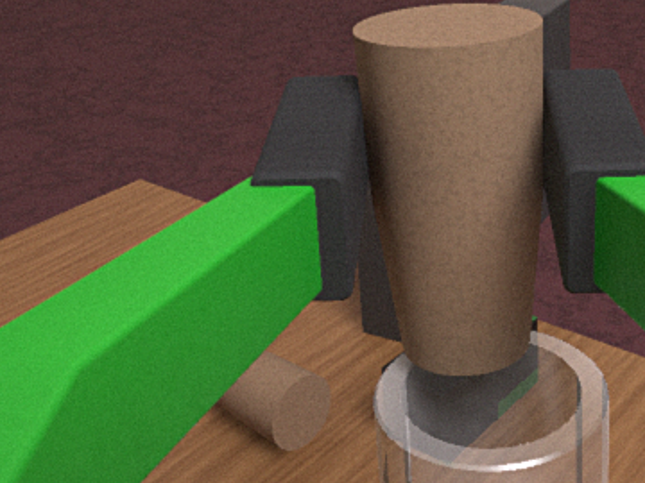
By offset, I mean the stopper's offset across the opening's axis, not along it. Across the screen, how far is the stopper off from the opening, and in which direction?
2.7 mm to the left

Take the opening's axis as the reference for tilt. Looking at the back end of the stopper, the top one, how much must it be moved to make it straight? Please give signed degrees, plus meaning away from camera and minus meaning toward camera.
-4°

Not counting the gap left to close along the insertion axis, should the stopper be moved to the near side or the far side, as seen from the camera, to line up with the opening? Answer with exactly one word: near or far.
near
